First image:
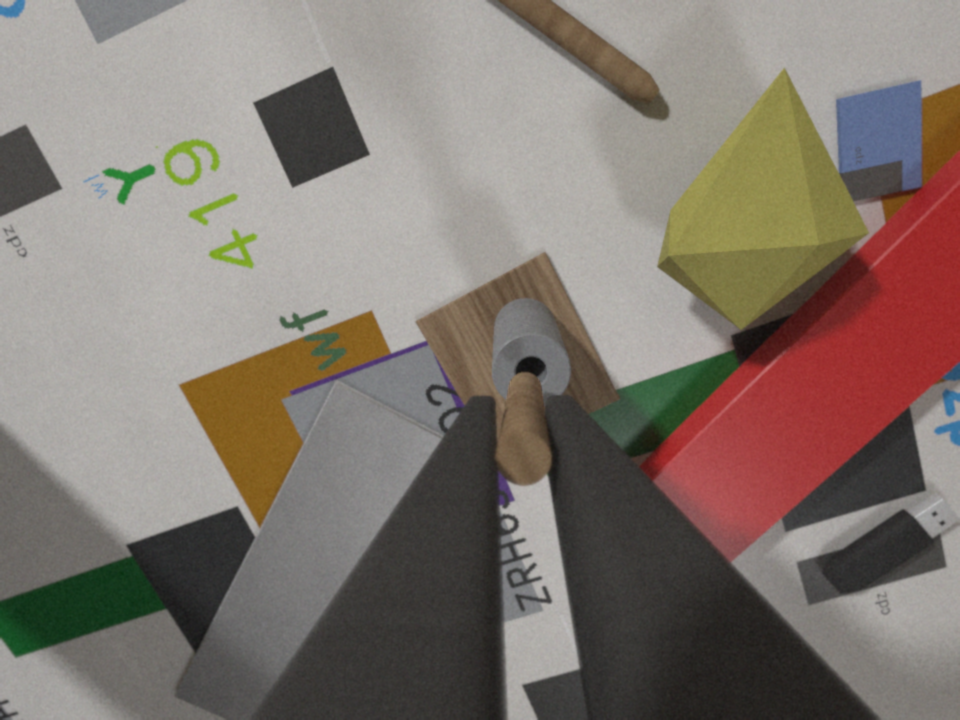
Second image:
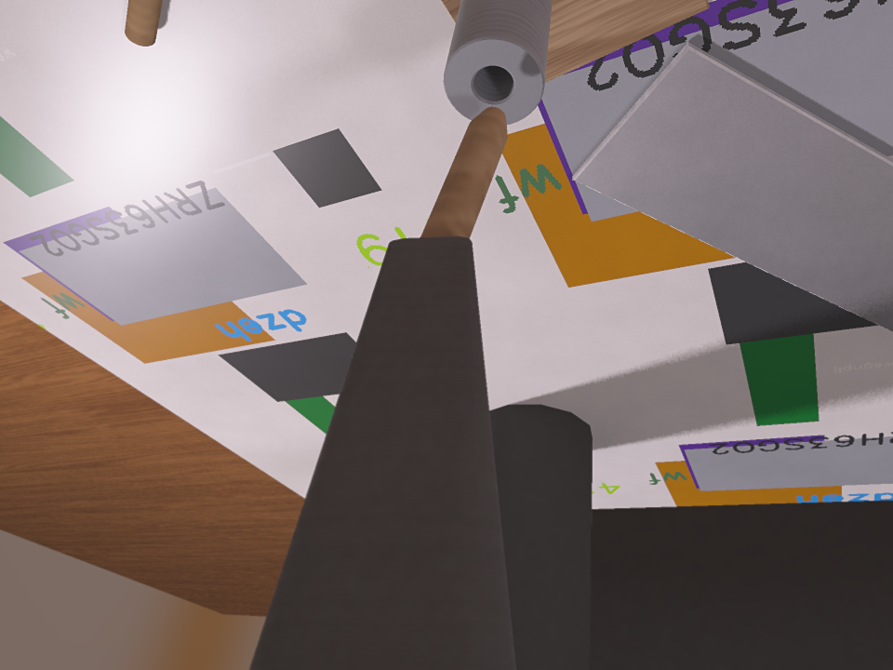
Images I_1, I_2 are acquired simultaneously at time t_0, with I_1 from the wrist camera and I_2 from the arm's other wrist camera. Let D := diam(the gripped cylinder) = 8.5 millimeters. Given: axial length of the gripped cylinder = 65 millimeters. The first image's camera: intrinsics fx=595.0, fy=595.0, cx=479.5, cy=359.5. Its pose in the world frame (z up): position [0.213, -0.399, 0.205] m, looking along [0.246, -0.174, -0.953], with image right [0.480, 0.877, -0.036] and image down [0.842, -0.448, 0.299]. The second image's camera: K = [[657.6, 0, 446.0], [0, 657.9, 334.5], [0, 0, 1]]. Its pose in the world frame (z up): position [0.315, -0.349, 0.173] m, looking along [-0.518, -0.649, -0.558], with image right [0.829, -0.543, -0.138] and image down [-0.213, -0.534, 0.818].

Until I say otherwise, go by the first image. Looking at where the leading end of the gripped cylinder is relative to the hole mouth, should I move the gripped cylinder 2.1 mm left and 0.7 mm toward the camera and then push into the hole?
No. That move goes the wrong way. Tilt the gripped cylinder's rear end 10° away from the camera, pivoting on its leading end. Shift the gripped cylinder 2.1 mm right and 0.7 mm toward the camera. Then guide it straight in.
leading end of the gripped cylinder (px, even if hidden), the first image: [525, 385]
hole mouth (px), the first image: [531, 372]
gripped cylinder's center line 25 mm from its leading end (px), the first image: [524, 405]
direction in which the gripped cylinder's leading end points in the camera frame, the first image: [0.08, -0.13, 0.99]
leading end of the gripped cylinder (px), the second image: [494, 116]
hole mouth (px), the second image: [493, 85]
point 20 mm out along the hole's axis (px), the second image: [483, 147]
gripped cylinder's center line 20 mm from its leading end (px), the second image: [466, 184]
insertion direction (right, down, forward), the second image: [0.14, -0.82, 0.56]
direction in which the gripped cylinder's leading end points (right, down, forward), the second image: [0.30, -0.82, 0.49]
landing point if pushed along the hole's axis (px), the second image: [497, 93]
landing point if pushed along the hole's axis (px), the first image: [524, 375]
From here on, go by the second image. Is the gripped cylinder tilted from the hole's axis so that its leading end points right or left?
right
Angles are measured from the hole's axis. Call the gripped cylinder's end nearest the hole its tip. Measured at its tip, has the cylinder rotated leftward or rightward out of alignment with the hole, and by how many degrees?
Rightward, 9°
